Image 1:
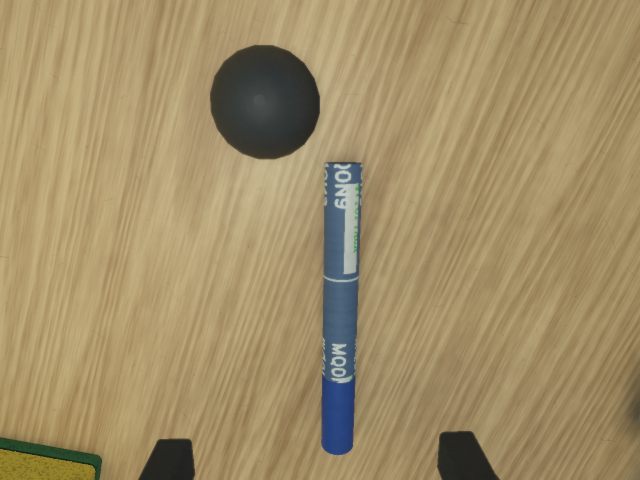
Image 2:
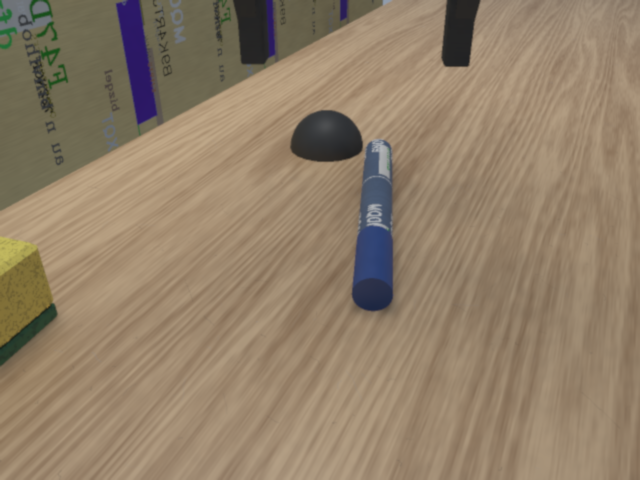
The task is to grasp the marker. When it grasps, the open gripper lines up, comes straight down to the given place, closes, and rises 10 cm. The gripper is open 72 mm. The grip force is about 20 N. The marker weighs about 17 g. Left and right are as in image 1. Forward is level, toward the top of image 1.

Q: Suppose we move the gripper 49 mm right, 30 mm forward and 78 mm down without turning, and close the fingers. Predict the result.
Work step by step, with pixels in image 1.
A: Open fingertips: (342, 272) and (497, 269)
Their height above the table: 4 mm
Way in: a finger hits the marker at (342, 267).
Answer: A finger hits the marker on the way in.
